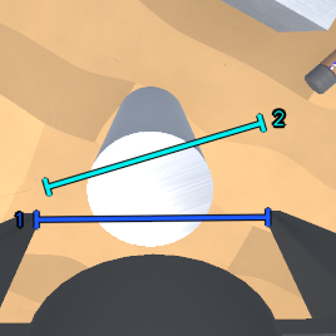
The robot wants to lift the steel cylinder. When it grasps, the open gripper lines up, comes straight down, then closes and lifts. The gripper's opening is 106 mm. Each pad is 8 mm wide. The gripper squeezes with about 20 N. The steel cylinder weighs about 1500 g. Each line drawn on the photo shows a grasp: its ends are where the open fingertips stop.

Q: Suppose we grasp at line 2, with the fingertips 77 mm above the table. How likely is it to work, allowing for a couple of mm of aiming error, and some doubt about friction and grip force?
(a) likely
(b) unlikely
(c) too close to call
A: a
